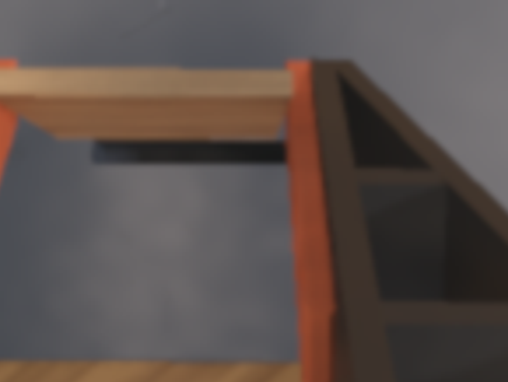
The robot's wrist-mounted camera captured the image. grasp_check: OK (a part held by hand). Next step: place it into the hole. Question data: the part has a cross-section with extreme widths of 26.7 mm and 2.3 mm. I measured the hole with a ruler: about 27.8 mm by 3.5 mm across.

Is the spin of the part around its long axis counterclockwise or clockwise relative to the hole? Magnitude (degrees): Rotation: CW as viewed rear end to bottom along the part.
0 degrees
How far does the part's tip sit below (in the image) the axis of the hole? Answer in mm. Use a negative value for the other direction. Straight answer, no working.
-0.7
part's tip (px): (166, 128)
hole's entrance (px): (190, 151)
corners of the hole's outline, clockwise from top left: (92, 138), (288, 139), (288, 164), (91, 163)
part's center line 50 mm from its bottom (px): (141, 86)
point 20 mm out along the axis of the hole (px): (185, 141)
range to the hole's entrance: 21.6 cm
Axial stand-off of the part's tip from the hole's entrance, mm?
Hard to tell from nearly end-on: probably 17 to 39 mm. A look from the side would help.
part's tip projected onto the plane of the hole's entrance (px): (176, 146)
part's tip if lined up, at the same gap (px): (182, 134)
